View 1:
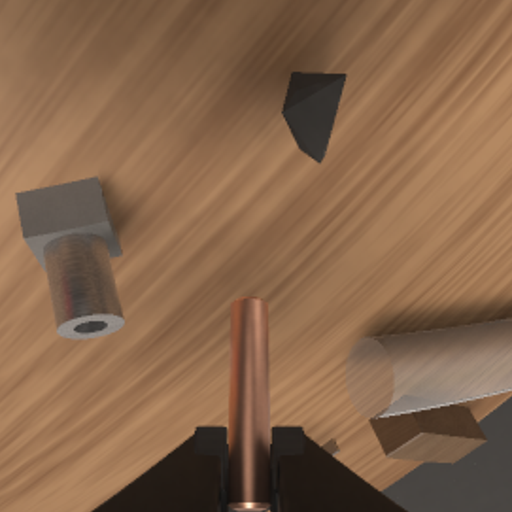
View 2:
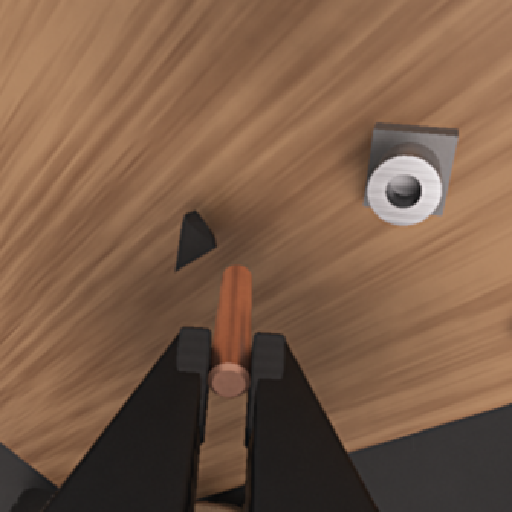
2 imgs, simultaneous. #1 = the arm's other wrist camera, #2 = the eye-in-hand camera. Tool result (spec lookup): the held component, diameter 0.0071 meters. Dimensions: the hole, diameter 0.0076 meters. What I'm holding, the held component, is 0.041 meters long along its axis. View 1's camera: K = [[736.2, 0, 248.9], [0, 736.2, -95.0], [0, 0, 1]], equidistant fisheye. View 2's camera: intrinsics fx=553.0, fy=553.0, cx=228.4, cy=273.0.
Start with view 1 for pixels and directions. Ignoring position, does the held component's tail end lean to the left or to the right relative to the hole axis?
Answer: Left

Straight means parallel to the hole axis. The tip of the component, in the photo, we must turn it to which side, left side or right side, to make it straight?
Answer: left

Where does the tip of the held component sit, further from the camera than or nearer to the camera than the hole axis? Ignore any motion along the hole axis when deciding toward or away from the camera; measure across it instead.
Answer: Nearer

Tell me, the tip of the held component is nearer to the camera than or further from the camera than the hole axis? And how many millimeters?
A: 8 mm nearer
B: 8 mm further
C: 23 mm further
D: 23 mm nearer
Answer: D

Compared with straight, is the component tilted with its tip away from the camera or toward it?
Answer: It's tilted with its tip away from the camera.

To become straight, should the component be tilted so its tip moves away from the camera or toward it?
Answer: It should be tilted so its tip moves toward the camera.
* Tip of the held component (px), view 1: x=249, y=301
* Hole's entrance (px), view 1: x=90, y=327
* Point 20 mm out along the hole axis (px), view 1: x=109, y=410
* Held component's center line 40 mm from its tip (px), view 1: x=249, y=506
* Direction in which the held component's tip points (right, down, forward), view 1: [0.00, -0.60, 0.80]
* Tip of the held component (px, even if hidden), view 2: x=237, y=277
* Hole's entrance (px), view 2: x=403, y=191
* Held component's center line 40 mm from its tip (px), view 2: x=228, y=381
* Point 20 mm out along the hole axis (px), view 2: x=397, y=215
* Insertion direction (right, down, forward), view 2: [0.33, -0.35, 0.87]
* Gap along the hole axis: 11 mm
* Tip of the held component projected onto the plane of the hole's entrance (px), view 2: x=250, y=262
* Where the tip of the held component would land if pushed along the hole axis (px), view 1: x=233, y=253
